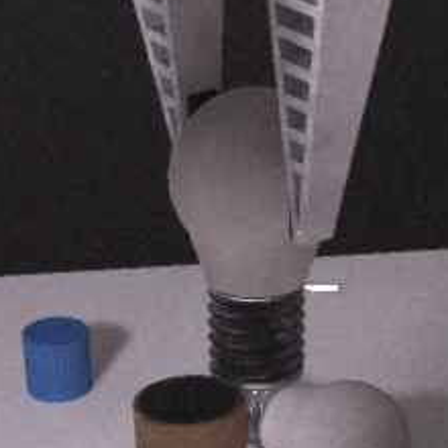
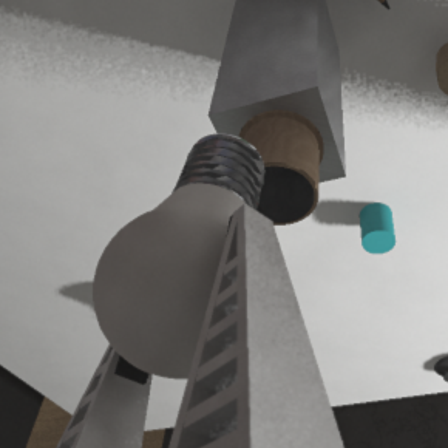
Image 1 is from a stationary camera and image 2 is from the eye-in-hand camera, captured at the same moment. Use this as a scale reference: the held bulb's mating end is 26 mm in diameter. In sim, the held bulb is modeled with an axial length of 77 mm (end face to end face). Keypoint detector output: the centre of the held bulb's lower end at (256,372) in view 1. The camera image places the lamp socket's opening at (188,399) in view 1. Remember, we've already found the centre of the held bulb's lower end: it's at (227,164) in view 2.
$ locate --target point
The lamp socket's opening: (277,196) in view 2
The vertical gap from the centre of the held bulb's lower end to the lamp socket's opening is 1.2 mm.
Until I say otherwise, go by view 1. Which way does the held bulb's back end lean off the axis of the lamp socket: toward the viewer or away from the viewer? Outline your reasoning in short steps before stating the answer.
If it were straight, the held bulb would be seen about 63° from end-on
It's seen about 68° from end-on
Its back end leans 68 - 63 = 5° away from the viewer, so its leading end points toward the viewer
Answer: away
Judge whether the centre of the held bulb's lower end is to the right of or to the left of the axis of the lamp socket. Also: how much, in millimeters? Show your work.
Leading end at (256,372), lamp socket at (188,399)
Gap along the axis ≈ 1.2 mm
Pushed straight in, it lands at (257,376)
Its miss has a component of 69.4 px to the right
Scale that way ≈ 3.81 px/mm
Offset = 69.4 / 3.81 = 18.2 mm
Answer: right, 18.2 mm
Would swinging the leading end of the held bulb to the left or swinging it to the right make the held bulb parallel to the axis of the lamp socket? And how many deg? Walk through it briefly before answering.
Leading end at (256,372)
50 mm back along its center line: (256,191)
If it were straight, that would be at (248,197)
The difference has a component of 8.0 px to the right
At about 3.92 px/mm, that's 8.0 / 3.92 = 2.0 mm
Its back end leans asin(2.0 / 50) = 2° that way, so its leading end points to the left
Answer: right, 2°
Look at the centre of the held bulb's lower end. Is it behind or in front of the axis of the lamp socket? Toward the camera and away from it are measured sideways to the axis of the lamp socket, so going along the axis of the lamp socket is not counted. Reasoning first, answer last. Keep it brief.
View 1: leading end at (256,372), lamp socket at (188,399)
View 2: leading end at (227,164), lamp socket at (277,196)
Let g be the gap along the axis, d the offset away from view 1's camera, and s the offset to the right in view 1
s ≈ 18.2 mm
In view 1 it looks 6.0 mm out along the axis: 0.89 g + 0.46 d - 0.01 s = 6.0
In view 2 it looks -17.0 mm across the axis (right is positive): -0.93 d - 0.37 s = -17.0
Solving: g = 1.2 mm, d = 11.0 mm
Answer: behind
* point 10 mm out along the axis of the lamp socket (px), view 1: (186,365)
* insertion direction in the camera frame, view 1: [0.06, 0.88, 0.47]
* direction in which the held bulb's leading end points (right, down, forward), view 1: [0.02, 0.91, 0.40]
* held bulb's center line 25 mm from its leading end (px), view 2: (211,215)
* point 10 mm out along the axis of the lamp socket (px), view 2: (275,215)
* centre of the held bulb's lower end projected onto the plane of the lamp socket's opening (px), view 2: (228,162)
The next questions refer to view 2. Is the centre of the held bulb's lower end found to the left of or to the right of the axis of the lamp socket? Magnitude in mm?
left, 17.9 mm
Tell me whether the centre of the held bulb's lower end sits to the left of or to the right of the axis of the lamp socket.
left
